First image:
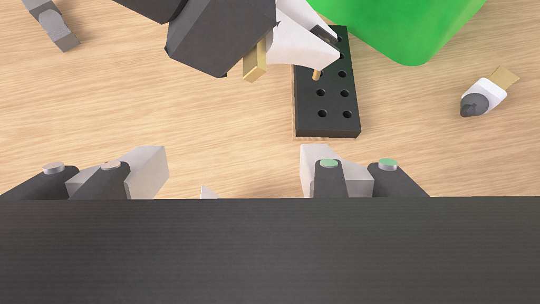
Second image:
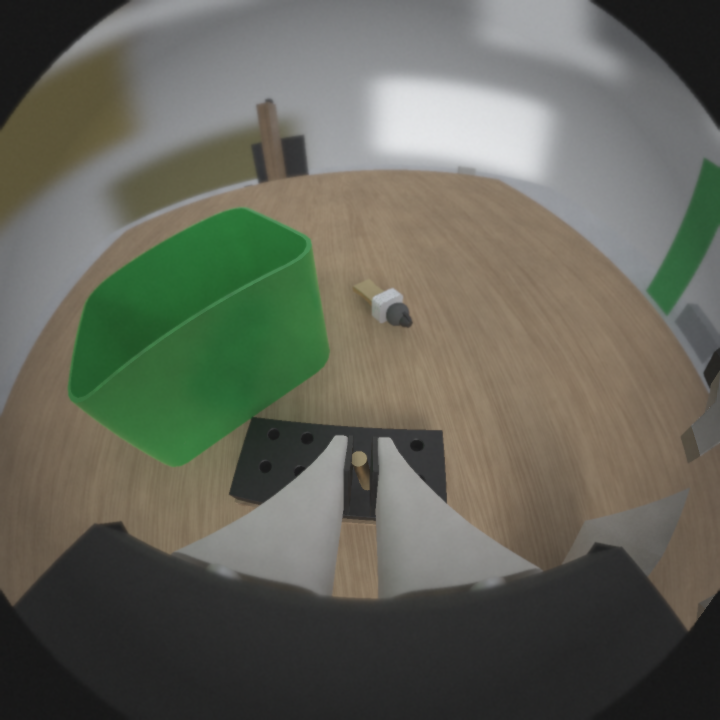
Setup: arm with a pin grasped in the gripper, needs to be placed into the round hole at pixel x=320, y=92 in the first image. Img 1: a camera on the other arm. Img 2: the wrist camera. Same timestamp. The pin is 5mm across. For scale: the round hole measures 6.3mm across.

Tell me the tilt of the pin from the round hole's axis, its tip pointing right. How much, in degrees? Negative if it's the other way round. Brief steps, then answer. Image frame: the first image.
Tip at [315, 77]
10 mm back along its center line: [318, 67]
If it were straight, that would be at [318, 68]
The difference has a component of 0.6 px left
At about 1.47 px/mm, that's 0.6 / 1.47 = 0.4 mm
Its rear end leans asin(0.4 / 10) = 2° that way, so its tip points right
Final answer: 2

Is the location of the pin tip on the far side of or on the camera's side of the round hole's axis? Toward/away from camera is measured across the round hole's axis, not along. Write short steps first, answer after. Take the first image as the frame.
The first image: tip at [315, 77], round hole at [320, 92]
The second image: tip at [367, 484], round hole at [378, 479]
Let g be the gap along the axis, d the offset away from the first image's camera, and s the offset to the right in the first image
s ≈ -6.9 mm
In the first image it looks 8.3 mm out along the axis: 0.62 g + 0.79 d + 0.02 s = 8.3
In the second image it looks -4.1 mm across the axis (right is positive): -0.97 d + 0.25 s = -4.1
Solving: g = 10.5 mm, d = 2.4 mm
Final answer: Far side

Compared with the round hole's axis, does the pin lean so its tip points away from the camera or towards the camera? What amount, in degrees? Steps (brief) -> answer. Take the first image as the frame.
Tip at [315, 77]
10 mm back along its center line: [318, 67]
If it were straight, that would be at [318, 68]
The difference has a component of 0.8 px away from the camera
At about 1.14 px/mm, that's 0.8 / 1.14 = 0.7 mm
Its rear end leans asin(0.7 / 10) = 4° that way, so its tip points towards the camera
Final answer: 4° towards

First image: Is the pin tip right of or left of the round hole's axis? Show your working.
Tip at [315, 77], round hole at [320, 92]
Gap along the axis ≈ 10.6 mm
Pushed straight in, it lands at [312, 87]
Its miss has a component of 9.2 px left
Scale that way ≈ 1.34 px/mm
Offset = 9.2 / 1.34 = 6.9 mm
Final answer: Left
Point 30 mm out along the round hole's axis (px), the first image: [331, 64]
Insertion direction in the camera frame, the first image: [-0.05, 0.40, 0.91]
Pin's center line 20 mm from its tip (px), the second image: [362, 470]
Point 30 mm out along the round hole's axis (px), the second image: [381, 456]
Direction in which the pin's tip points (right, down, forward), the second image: [0.11, 0.66, 0.74]
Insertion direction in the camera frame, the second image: [0.02, 0.67, 0.74]
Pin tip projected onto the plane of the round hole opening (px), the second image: [367, 490]

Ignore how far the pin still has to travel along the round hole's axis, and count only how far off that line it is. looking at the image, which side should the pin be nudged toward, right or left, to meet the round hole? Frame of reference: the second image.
right

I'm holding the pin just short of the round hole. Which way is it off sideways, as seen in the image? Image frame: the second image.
Left.
